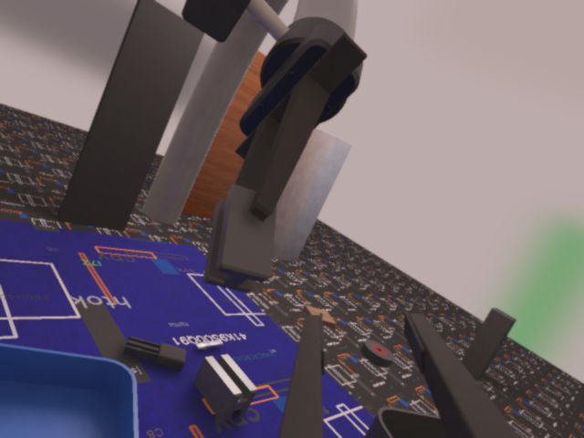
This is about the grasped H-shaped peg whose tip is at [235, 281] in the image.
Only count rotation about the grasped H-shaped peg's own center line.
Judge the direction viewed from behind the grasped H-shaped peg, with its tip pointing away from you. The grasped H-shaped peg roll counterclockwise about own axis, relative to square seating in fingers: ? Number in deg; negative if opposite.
-8

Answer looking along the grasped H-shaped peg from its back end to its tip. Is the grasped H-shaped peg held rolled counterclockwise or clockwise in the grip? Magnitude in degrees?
Clockwise, 8°

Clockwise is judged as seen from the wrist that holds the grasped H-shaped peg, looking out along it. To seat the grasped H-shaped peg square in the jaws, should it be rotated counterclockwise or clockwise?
Counterclockwise
